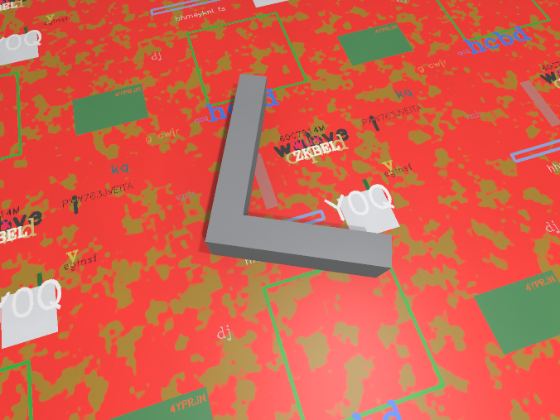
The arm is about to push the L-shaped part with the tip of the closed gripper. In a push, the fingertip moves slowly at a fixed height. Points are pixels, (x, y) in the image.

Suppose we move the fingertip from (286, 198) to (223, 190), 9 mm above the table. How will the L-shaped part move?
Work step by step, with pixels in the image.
In the image, it goes mostly left.
The center of mass is at (268, 195).
The push's line passes through the center of mass.
Pushing left, through the center of mass, slides it with almost no turn.
Answer: It slides along with almost no turn.
